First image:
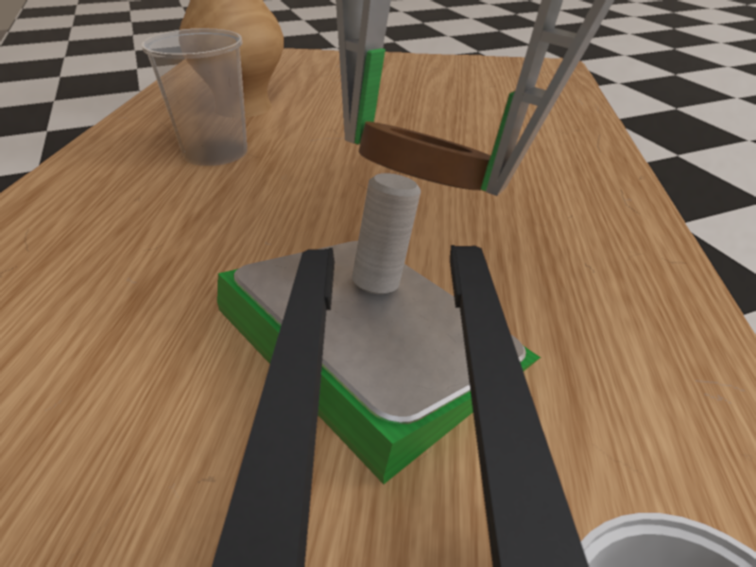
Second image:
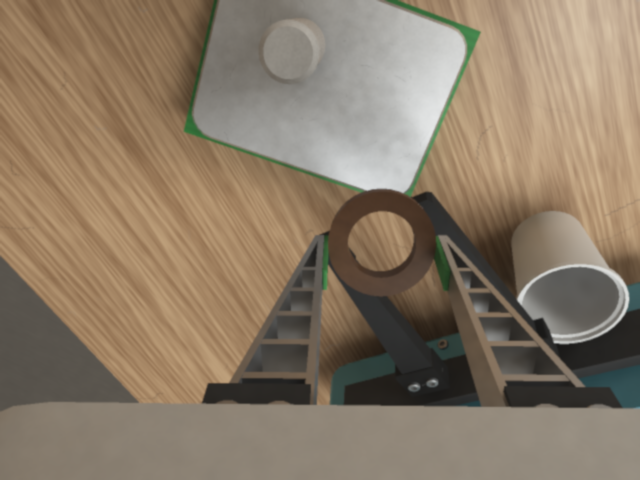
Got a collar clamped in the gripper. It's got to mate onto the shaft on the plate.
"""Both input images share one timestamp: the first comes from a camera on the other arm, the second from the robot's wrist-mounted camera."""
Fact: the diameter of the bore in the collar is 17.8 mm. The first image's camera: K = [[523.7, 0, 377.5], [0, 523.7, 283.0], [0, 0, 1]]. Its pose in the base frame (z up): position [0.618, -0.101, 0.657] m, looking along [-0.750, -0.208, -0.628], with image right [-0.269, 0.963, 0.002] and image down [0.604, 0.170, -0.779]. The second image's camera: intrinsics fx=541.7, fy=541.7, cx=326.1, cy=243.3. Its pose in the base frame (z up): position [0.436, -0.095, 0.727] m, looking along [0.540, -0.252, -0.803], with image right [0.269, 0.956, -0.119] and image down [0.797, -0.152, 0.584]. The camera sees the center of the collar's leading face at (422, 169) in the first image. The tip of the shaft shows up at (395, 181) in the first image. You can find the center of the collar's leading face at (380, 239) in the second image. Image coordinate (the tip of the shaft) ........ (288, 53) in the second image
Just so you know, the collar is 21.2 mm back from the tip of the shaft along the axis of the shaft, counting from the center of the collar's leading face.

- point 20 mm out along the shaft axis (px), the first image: (408, 117)
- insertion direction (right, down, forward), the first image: [-0.18, 0.85, 0.49]
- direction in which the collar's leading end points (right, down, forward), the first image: [-0.26, 0.90, 0.35]
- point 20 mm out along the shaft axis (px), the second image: (279, 59)
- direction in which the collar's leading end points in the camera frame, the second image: [0.05, -0.23, 0.97]
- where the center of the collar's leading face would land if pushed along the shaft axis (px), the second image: (377, 212)
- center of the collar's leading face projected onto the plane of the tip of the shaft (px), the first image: (402, 258)
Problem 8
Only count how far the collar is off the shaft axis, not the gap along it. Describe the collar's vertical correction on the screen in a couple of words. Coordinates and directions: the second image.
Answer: Move it up
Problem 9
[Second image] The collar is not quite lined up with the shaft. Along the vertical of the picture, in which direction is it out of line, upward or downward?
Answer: Downward
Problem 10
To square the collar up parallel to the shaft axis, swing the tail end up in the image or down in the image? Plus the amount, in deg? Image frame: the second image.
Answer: down, 10 deg
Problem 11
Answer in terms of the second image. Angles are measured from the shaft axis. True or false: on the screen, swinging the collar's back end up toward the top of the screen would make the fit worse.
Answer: True
